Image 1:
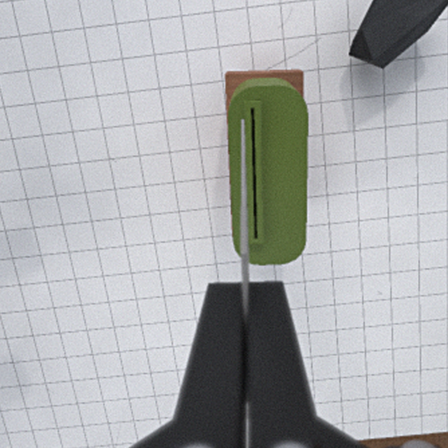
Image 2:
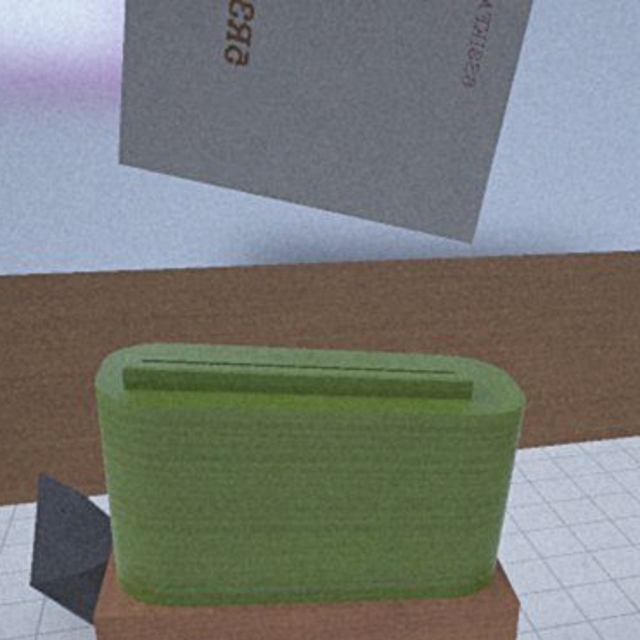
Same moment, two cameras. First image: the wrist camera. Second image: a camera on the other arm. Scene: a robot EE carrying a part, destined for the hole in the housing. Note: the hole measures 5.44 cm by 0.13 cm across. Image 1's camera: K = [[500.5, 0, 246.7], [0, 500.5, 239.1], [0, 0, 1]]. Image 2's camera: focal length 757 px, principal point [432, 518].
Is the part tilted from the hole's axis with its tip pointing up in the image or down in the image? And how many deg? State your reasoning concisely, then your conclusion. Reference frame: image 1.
Tip at [245, 194]
50 mm back along its center line: [246, 270]
If it were straight, that would be at [244, 249]
The difference has a component of 22.0 px down in the image
At about 3.43 px/mm, that's 22.0 / 3.43 = 6.4 mm
Its tail end leans asin(6.4 / 50) = 7° that way, so its tip points up in the image
Answer: 7 degrees up

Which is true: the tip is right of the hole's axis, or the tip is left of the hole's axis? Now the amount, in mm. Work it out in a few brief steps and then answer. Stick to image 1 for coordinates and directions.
Tip at [245, 194], hole at [254, 176]
Gap along the axis ≈ 26.9 mm
Pushed straight in, it lands at [245, 174]
Its miss has a component of 8.6 px left
Scale that way ≈ 2.46 px/mm
Offset = 8.6 / 2.46 = 3.5 mm
Answer: 3.5 mm left

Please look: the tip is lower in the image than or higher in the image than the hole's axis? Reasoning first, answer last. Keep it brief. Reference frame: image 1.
Tip at [245, 194], hole at [254, 176]
Gap along the axis ≈ 26.9 mm
Pushed straight in, it lands at [245, 174]
Its miss has a component of 1.8 px up in the image
Scale that way ≈ 2.4 px/mm
Offset = 1.8 / 2.4 = 0.8 mm
Answer: higher

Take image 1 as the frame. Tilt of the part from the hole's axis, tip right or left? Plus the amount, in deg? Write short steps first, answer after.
Tip at [245, 194]
50 mm back along its center line: [246, 270]
If it were straight, that would be at [244, 249]
The difference has a component of 1.8 px right
At about 3.76 px/mm, that's 1.8 / 3.76 = 0.5 mm
Its tail end leans asin(0.5 / 50) = 1° that way, so its tip points left
Answer: 1 degree left
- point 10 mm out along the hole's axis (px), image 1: [254, 183]
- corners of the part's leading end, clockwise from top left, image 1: [241, 123], [244, 123], [248, 255], [246, 255]
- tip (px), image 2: [307, 206]
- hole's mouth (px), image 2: [306, 367]
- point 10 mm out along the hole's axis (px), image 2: [307, 310]
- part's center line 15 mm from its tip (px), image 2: [323, 97]
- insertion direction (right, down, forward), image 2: [-0.11, 0.86, 0.50]
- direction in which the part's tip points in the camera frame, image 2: [-0.23, 0.86, 0.46]
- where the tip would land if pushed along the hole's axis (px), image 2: [302, 373]
